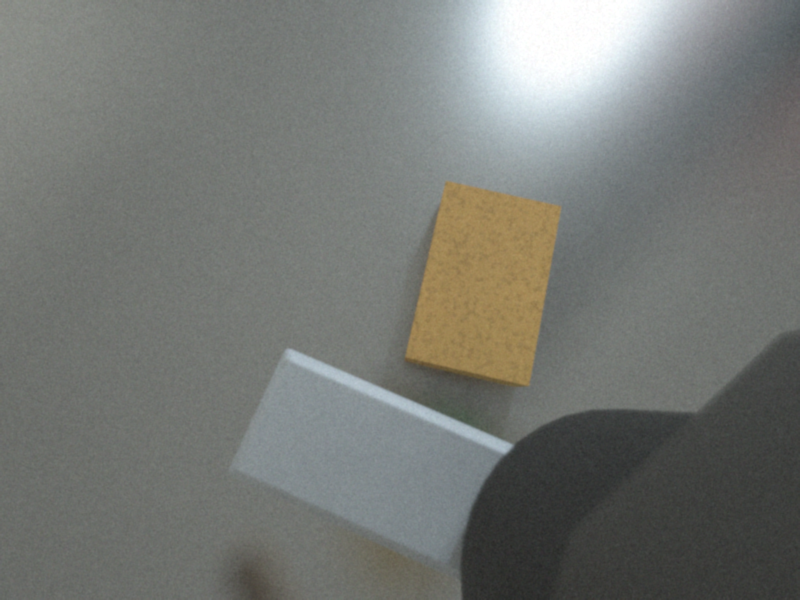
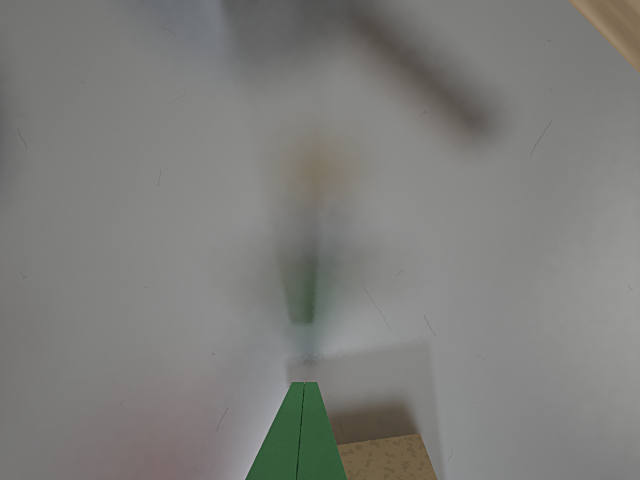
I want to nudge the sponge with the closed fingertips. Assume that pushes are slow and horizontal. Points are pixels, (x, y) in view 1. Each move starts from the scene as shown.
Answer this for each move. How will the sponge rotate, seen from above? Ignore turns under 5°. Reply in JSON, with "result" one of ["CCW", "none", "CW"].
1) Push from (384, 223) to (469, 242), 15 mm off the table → {"result": "CW"}
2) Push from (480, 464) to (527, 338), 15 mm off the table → {"result": "CCW"}
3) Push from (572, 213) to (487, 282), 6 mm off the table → {"result": "CCW"}
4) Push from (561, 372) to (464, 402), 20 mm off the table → {"result": "CW"}
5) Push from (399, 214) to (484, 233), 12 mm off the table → {"result": "CW"}
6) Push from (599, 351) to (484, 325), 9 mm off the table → {"result": "CW"}
